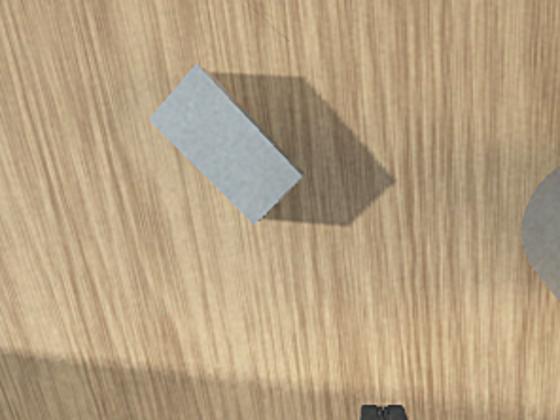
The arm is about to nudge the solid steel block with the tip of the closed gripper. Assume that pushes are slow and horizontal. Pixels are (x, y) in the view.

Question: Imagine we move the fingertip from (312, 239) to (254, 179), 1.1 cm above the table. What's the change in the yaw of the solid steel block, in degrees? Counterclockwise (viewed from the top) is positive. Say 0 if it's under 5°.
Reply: 0
